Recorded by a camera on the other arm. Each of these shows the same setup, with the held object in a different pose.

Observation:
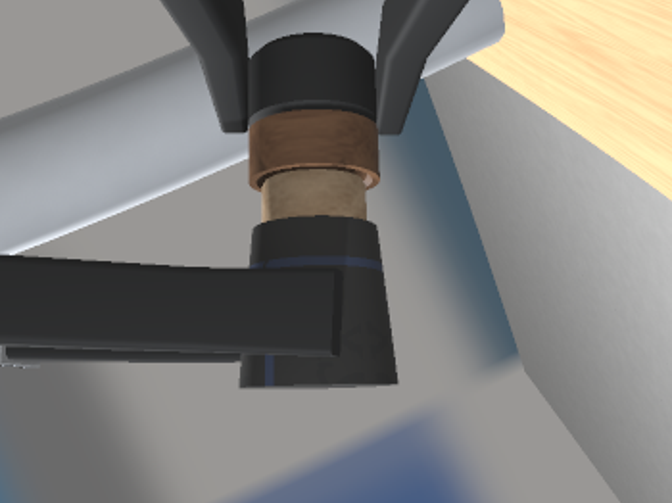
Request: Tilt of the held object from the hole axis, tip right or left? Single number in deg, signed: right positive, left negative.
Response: 0
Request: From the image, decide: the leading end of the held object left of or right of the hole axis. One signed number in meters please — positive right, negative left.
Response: -0.0001
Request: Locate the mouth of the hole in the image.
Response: (314, 182)
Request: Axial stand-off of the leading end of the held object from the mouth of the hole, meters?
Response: 0.0002 m

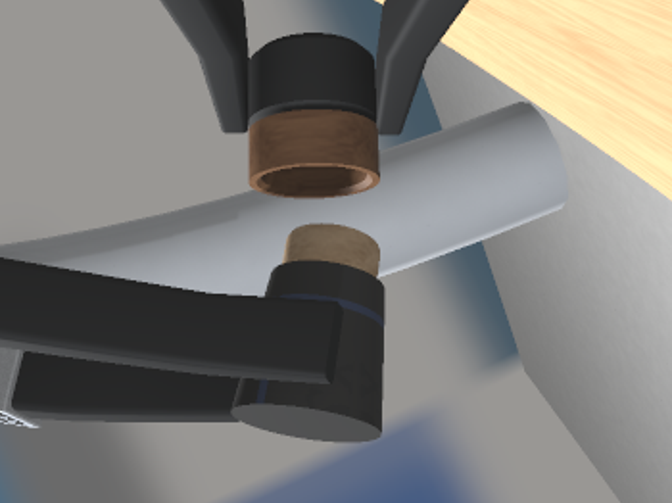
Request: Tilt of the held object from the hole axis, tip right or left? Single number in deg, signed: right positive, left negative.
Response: 10
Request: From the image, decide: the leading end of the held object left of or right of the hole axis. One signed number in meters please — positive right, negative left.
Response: 0.0033
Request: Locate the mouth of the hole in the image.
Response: (314, 182)
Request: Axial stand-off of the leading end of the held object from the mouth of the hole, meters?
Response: 0.0080 m

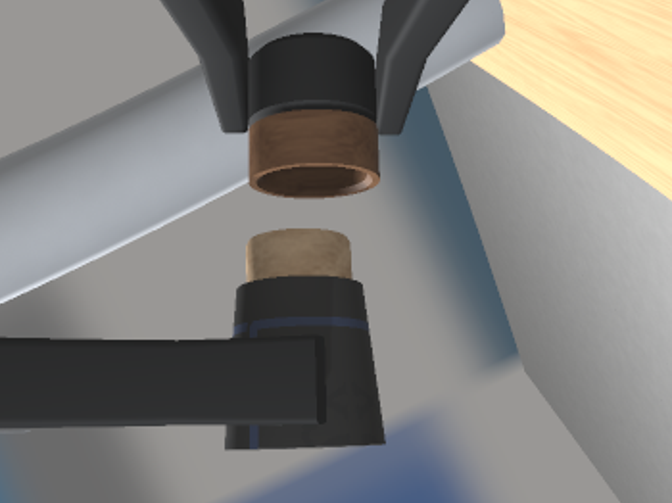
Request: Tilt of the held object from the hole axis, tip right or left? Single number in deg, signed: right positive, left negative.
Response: -1
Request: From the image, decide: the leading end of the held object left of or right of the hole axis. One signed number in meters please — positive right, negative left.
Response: -0.0030
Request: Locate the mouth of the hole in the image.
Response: (314, 182)
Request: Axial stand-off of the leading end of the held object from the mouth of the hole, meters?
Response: 0.0103 m

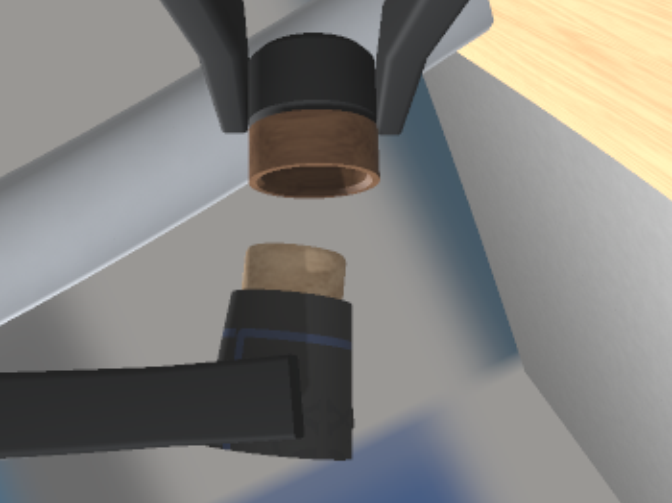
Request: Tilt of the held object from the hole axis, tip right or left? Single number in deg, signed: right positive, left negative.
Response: 7
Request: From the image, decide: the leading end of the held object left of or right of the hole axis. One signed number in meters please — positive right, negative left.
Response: -0.0034
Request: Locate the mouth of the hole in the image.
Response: (314, 182)
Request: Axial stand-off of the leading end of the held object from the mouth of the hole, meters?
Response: 0.0114 m

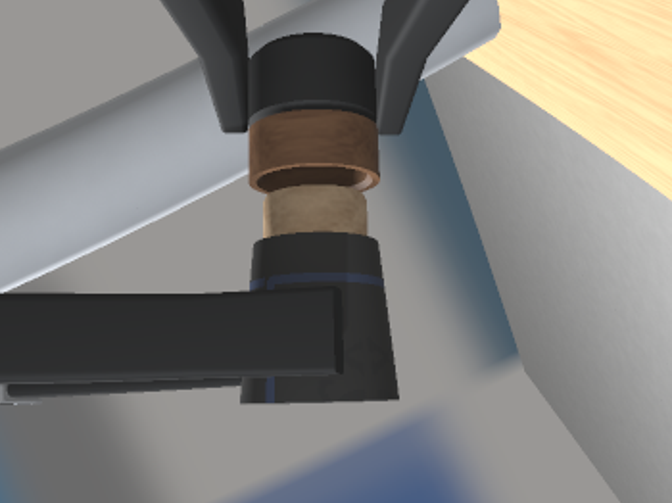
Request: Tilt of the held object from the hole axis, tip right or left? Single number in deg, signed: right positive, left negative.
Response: 0
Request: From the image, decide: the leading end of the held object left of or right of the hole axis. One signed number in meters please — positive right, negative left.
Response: 0.0000
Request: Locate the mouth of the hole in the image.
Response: (314, 182)
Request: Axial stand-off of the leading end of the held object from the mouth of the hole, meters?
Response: 0.0028 m

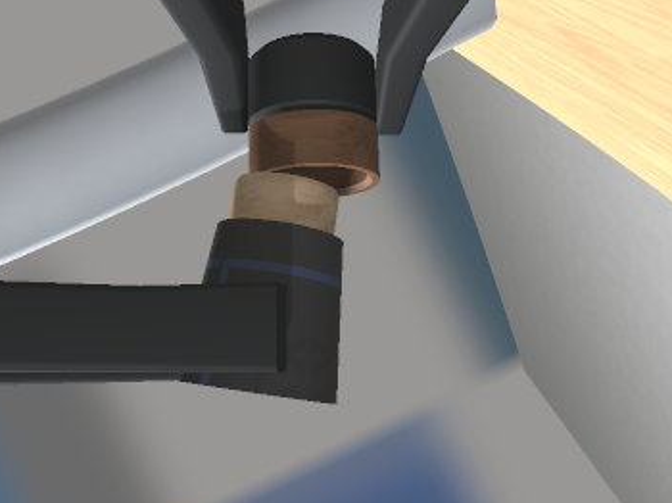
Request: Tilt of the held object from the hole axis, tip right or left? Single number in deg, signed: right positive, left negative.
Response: 9
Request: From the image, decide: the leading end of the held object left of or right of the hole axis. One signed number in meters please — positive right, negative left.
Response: -0.0046
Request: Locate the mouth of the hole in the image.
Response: (314, 182)
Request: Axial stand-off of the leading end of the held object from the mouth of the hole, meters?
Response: 0.0015 m

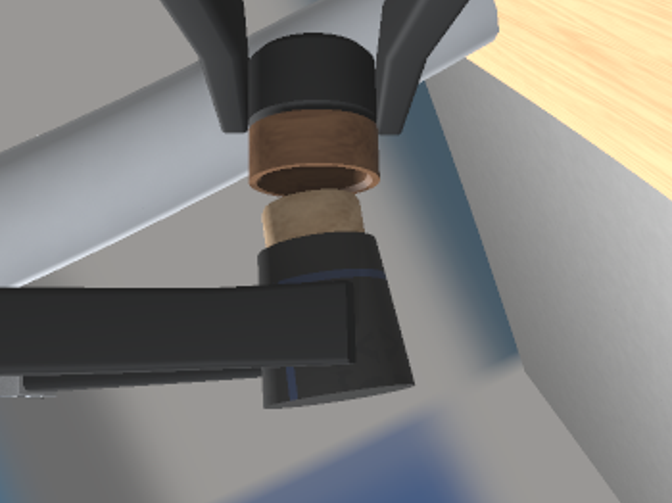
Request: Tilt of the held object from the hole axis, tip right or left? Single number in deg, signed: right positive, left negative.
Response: -7
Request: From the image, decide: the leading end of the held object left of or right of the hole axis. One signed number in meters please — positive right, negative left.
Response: -0.0008
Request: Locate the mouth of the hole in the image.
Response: (314, 182)
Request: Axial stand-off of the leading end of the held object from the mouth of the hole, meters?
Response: 0.0023 m

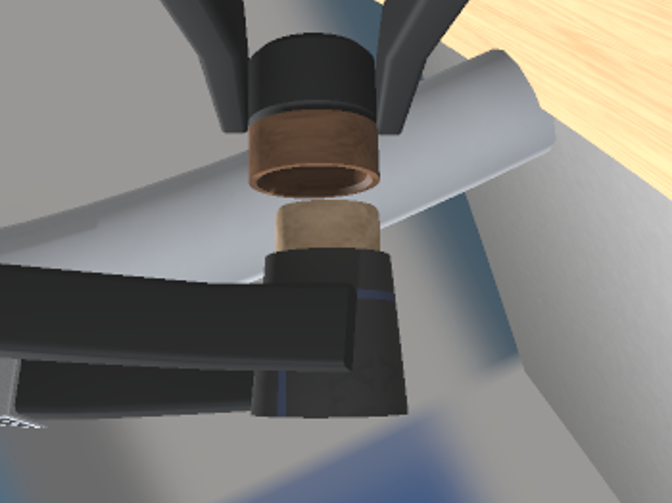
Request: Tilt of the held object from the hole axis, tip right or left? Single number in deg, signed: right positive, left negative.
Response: 1
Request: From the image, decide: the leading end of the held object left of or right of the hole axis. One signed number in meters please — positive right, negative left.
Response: 0.0022
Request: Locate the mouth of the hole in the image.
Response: (314, 182)
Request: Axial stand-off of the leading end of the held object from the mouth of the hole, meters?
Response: 0.0049 m
